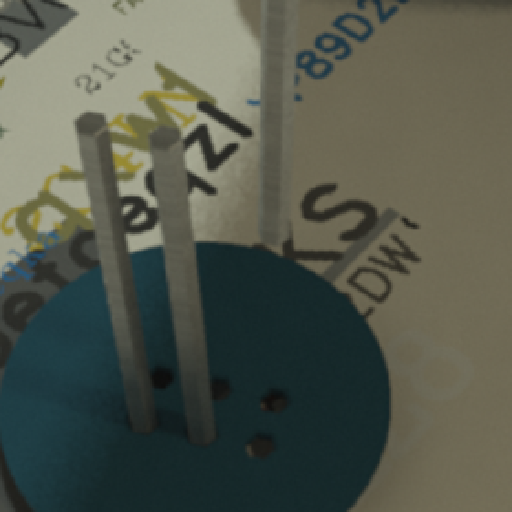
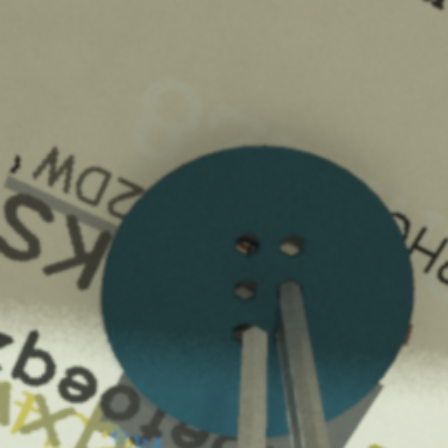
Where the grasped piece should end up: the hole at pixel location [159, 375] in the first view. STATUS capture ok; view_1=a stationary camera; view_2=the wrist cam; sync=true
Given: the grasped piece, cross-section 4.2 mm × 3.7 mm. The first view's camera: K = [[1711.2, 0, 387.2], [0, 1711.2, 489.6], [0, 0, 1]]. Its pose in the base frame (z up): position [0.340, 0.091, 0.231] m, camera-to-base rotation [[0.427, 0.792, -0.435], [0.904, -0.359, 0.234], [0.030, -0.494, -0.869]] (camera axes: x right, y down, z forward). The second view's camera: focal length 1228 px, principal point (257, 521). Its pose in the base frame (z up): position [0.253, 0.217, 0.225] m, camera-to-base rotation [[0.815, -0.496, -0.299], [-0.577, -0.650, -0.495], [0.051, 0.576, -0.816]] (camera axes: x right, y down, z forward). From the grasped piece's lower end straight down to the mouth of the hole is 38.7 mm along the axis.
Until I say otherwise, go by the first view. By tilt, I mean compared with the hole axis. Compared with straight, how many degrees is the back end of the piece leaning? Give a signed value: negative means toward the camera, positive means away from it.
+3°
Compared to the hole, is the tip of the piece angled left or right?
Left.
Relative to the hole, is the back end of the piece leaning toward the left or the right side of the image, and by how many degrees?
Toward the right side, 3 degrees
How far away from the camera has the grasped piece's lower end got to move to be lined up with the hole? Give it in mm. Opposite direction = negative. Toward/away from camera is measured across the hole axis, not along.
5.8
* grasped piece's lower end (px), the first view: (273, 236)
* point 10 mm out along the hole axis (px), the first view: (153, 337)
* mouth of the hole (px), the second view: (244, 334)
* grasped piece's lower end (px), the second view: (254, 338)
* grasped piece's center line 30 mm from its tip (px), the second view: (252, 432)
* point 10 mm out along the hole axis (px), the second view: (246, 359)
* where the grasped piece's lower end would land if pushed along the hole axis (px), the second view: (244, 241)
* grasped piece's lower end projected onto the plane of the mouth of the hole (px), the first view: (280, 396)
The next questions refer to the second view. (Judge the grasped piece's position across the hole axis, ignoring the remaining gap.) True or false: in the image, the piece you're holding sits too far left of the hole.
False
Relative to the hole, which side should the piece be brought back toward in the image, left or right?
Left
